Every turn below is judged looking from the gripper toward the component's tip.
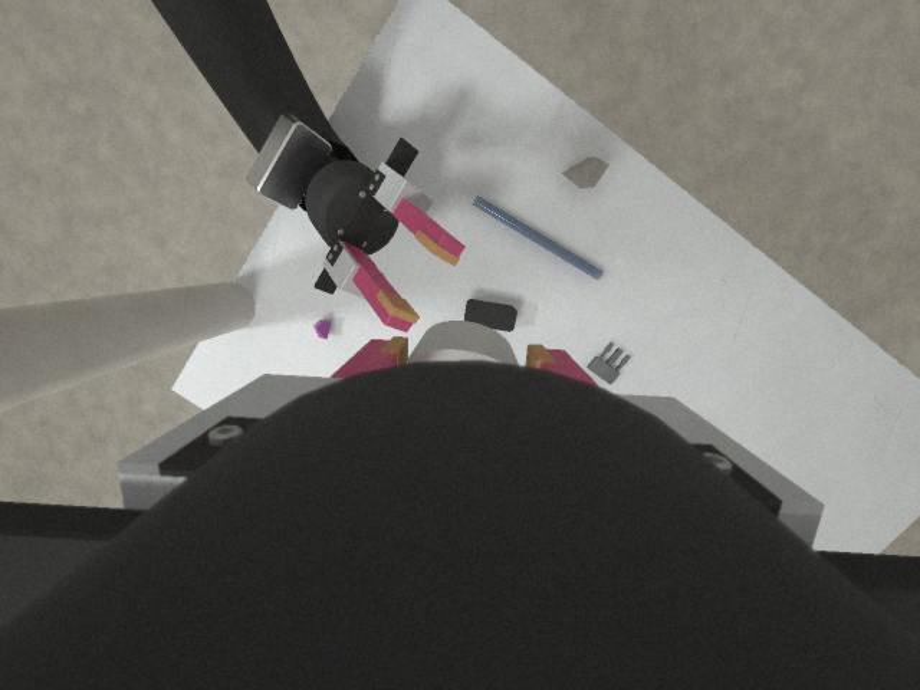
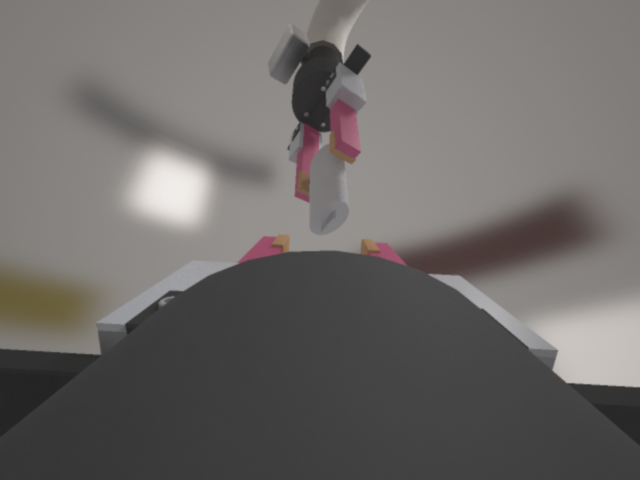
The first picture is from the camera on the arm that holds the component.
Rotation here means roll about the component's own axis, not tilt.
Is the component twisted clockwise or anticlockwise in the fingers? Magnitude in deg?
10° clockwise
